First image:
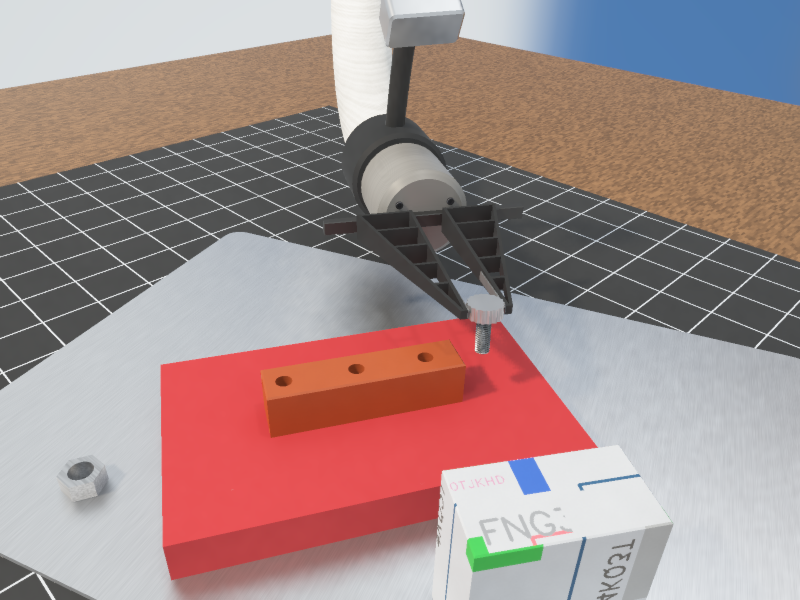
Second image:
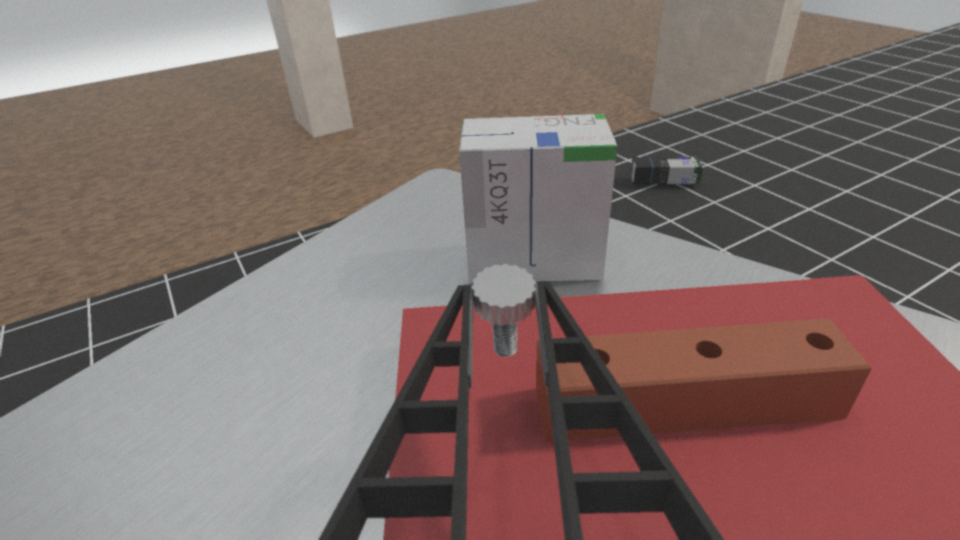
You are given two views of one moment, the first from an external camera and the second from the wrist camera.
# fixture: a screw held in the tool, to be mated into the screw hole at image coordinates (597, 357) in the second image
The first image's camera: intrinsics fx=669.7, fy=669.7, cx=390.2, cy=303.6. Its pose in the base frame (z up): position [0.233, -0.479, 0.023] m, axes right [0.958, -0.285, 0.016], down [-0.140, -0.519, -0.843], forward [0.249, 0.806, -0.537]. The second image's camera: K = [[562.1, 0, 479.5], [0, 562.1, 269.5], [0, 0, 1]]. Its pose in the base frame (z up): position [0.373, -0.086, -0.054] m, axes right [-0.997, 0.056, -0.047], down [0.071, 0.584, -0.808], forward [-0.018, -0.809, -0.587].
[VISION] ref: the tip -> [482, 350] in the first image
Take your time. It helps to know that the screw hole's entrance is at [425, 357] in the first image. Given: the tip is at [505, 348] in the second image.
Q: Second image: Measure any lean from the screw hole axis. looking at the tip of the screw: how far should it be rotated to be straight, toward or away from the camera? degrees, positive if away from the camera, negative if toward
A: -5°
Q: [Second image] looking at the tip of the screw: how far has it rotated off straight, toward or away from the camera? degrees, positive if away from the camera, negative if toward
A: +5°
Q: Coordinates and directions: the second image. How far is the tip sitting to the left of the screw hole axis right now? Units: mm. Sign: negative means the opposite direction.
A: +30.1
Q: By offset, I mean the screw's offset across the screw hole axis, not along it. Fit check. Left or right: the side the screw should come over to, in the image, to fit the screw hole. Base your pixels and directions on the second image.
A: Right
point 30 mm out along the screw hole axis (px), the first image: [427, 309]
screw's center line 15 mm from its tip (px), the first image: [483, 325]
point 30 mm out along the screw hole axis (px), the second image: [604, 285]
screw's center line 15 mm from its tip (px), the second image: [504, 316]
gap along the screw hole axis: 2.2 mm
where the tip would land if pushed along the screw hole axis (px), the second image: [505, 353]
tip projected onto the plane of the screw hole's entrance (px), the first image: [481, 353]
